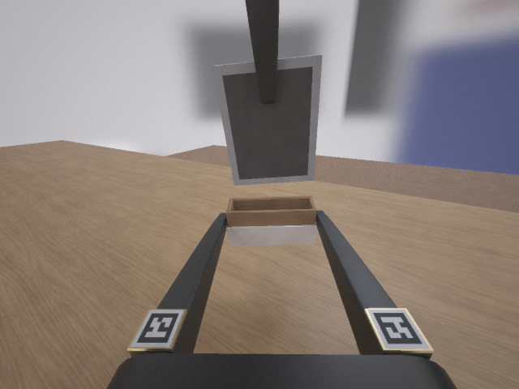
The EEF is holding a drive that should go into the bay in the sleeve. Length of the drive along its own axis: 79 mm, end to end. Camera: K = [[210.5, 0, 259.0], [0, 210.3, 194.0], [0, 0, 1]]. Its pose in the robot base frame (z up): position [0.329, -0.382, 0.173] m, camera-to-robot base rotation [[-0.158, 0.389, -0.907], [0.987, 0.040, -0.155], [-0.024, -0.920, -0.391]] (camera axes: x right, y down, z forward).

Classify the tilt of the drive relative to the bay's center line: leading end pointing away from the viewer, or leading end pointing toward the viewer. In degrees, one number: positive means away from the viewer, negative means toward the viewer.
1
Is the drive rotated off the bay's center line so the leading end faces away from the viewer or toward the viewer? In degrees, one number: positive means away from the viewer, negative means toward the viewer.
1
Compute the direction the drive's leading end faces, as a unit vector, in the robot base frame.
[-0.21, 0.03, -0.98]
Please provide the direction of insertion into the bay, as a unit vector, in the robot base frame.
[-0.19, 0.00, -0.98]
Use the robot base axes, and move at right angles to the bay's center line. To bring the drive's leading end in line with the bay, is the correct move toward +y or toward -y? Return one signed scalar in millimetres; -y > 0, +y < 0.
2.7
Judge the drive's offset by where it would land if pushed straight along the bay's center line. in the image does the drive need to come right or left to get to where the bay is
left
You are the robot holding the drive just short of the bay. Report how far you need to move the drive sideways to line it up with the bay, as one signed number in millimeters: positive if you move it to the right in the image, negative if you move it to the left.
-2.8 mm
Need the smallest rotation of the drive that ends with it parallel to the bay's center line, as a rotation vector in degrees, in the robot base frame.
[-2, -1, 0]
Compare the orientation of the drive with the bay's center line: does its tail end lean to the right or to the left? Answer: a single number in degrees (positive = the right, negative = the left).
-2
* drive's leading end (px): [273, 179]
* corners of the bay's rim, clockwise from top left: [232, 199], [308, 197], [311, 208], [230, 210]
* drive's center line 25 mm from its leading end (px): [271, 149]
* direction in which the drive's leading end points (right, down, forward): [0.09, 0.82, 0.56]
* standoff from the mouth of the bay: 22.6 mm
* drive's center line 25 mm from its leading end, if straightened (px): [272, 149]
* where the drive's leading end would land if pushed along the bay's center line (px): [273, 203]
